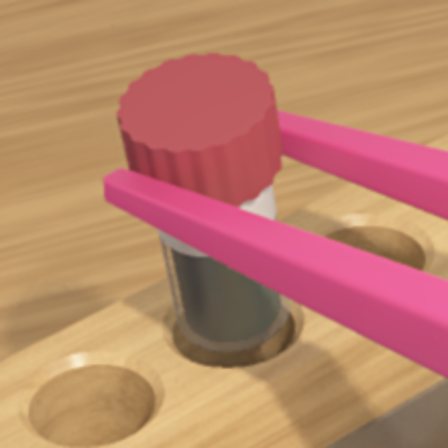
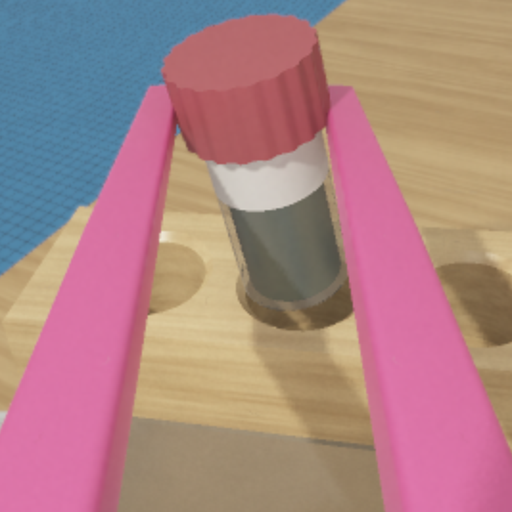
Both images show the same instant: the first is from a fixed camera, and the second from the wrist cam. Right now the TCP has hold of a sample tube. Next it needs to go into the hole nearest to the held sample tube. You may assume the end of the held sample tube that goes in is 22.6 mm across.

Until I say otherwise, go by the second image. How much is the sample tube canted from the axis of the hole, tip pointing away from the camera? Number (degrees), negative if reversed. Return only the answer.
1
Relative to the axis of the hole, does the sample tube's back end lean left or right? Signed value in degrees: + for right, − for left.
-7
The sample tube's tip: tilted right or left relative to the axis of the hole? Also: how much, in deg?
right, 7°
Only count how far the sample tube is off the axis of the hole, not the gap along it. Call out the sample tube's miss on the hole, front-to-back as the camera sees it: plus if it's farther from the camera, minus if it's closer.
-1.6 mm
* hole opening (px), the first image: (232, 322)
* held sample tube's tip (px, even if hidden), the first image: (233, 314)
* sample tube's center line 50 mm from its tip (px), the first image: (197, 116)
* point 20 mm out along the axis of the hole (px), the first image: (225, 241)
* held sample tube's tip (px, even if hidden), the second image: (296, 274)
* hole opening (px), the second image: (303, 282)
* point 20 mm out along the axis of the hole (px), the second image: (297, 205)
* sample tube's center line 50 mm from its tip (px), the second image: (243, 66)
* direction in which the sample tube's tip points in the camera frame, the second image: [0.22, 0.84, 0.50]
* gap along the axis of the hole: 3.6 mm
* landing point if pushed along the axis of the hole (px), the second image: (297, 287)
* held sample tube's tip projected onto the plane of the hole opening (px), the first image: (235, 328)
